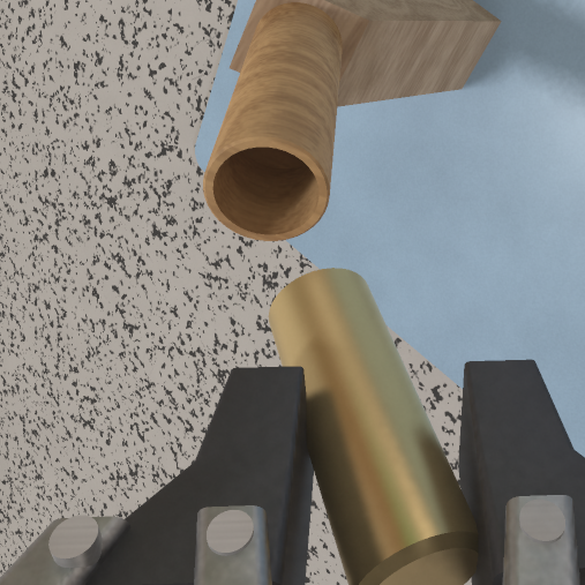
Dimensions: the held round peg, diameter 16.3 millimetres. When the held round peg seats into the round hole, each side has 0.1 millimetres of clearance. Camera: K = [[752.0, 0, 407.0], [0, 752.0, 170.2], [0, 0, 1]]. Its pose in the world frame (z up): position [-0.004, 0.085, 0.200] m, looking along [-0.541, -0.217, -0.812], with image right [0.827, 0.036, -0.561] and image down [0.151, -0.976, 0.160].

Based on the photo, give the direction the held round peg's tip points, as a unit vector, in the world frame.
[-0.78, 0.40, -0.49]
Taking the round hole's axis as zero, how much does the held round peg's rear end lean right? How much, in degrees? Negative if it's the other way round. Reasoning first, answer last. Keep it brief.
Tip at (318, 301)
30 mm back along its center line: (381, 467)
If it were straight, that would be at (303, 465)
The difference has a component of 79.3 px right
At about 7.92 px/mm, that's 79.3 / 7.92 = 10.0 mm
Its rear end leans asin(10.0 / 30) = 19° that way, so its tip points left
Answer: 19
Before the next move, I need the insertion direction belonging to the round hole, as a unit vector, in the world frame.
[-0.57, 0.33, -0.75]
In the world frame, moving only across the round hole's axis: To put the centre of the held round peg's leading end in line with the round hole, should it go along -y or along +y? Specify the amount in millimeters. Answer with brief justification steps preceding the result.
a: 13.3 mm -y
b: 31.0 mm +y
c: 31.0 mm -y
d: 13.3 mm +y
Move right ≈ -10.4 mm, along [0.76, -0.13, -0.64]
Move farther from the camera ≈ -12.8 mm, along [-0.31, -0.93, -0.17]
y: -10.4 × -0.13 + -12.8 × -0.93 = 13.3 mm
Answer: d
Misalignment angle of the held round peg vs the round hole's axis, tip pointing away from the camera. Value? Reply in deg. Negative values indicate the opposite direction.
-3
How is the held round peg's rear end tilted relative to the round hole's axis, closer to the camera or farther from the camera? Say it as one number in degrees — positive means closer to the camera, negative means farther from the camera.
-3
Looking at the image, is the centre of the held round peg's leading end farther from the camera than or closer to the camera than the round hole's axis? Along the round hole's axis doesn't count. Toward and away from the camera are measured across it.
farther
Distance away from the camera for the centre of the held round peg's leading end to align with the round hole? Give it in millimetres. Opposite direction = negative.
-12.8
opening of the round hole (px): (266, 192)
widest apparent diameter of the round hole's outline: 106 px
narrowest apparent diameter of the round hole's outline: 86 px
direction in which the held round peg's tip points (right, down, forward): [-0.36, -0.59, 0.73]
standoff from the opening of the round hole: 9.3 mm
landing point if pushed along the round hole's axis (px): (321, 263)
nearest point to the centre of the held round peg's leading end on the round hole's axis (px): (258, 227)
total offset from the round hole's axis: 16.5 mm
